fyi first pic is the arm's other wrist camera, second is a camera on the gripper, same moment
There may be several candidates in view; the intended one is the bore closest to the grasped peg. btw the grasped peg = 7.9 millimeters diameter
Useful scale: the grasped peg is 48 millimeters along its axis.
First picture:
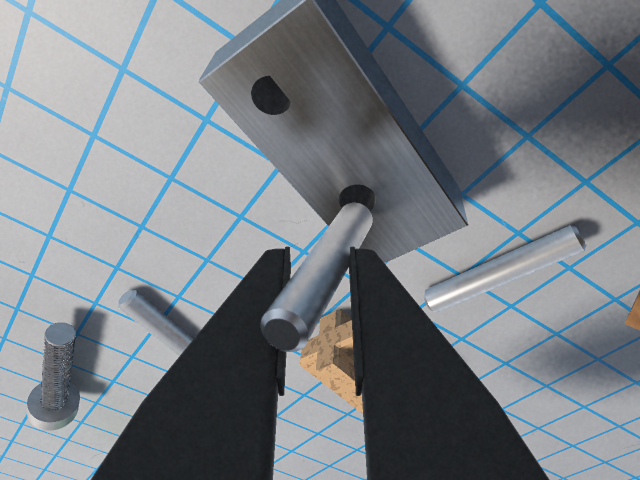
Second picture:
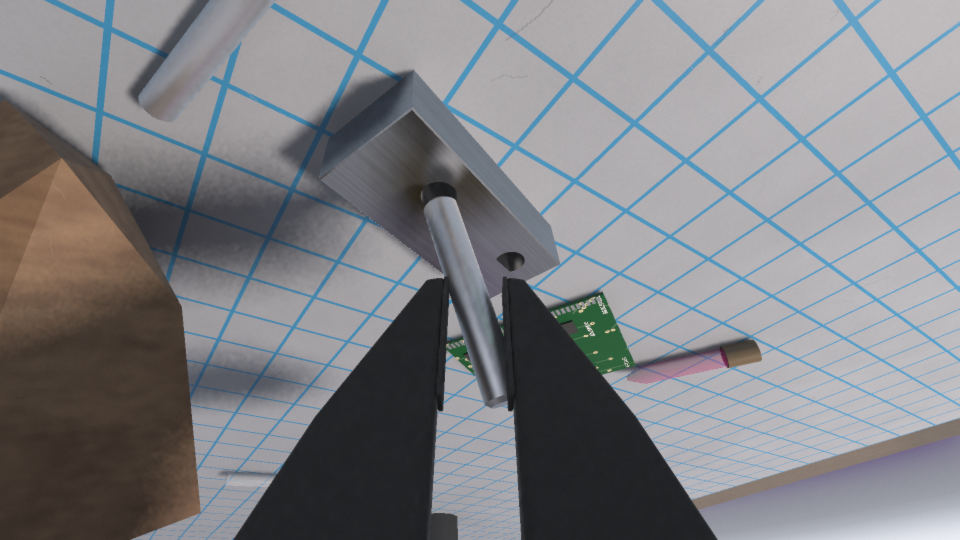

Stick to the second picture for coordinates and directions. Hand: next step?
Tilt the grasped peg's rear end 14° left and 15° towards the camera, pivoting on its tip. Move the grasped peg 1.6 mm away from the camera. Then guide it straight in.
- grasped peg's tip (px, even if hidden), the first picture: (356, 217)
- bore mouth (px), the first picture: (357, 199)
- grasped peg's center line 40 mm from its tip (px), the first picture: (298, 308)
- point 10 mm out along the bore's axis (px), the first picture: (356, 226)
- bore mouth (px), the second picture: (439, 196)
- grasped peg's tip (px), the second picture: (438, 203)
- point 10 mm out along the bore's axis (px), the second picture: (439, 224)
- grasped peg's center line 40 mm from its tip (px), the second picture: (493, 365)
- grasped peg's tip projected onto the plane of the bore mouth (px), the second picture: (438, 191)
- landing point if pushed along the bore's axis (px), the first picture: (357, 205)
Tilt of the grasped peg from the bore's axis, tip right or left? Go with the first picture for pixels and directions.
right
